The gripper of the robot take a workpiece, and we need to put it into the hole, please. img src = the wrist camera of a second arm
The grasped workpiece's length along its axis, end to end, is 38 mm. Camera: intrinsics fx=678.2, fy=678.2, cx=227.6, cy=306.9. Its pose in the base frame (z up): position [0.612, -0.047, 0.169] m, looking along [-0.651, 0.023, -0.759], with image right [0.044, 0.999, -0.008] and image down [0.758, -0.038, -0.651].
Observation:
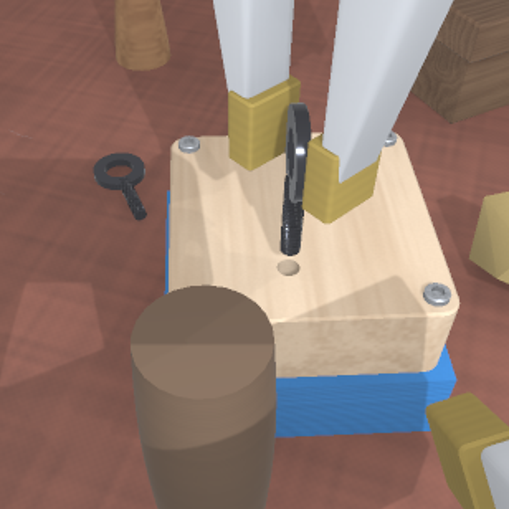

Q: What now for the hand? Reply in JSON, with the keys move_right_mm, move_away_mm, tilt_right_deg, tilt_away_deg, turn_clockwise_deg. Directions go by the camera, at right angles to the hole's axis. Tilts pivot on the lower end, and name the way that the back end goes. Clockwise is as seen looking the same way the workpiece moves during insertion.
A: {"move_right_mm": 0.0, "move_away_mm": 0.0, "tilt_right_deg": 0, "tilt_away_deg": 0, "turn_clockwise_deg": 0}
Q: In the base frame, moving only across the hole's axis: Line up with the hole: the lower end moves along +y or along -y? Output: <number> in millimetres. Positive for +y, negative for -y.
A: 0
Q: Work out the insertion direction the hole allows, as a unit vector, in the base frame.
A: [0.00, 0.00, -1.00]
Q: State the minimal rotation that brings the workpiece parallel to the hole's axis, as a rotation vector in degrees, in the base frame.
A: [0, 0, 0]
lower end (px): (290, 249)
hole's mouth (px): (288, 267)
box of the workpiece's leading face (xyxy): [280, 242, 300, 256]
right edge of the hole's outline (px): (299, 268)
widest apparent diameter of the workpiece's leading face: 20 px
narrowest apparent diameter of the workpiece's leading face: 14 px
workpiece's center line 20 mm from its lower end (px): (295, 183)
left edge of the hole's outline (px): (277, 266)
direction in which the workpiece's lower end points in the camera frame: [0.01, 0.65, 0.76]
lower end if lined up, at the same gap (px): (290, 249)
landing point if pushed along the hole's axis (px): (288, 267)
